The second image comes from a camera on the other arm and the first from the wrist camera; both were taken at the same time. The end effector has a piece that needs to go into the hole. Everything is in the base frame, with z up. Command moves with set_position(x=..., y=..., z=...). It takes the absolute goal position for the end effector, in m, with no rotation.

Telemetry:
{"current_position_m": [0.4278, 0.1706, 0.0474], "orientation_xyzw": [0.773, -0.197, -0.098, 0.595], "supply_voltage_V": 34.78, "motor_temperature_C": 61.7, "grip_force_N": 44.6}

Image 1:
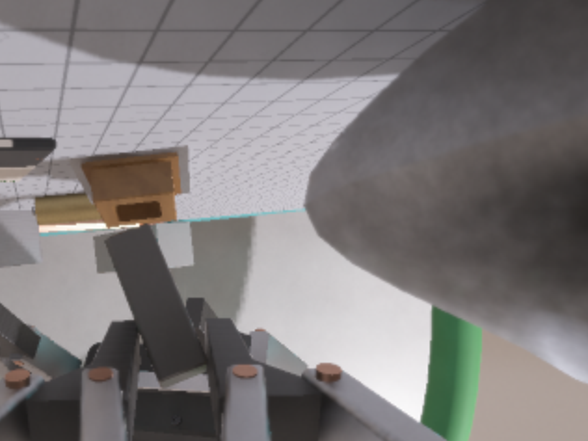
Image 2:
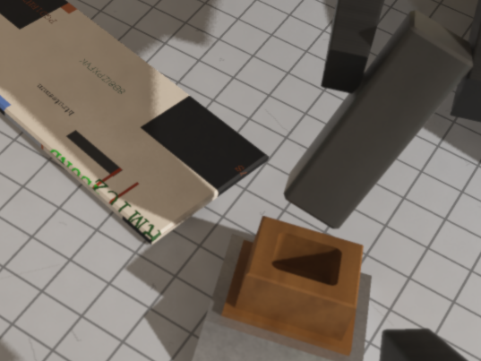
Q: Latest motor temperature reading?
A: 61.7 C

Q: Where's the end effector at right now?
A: [0.4278, 0.1706, 0.0474]

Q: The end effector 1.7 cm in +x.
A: set_position(x=0.4448, y=0.1706, z=0.0474)
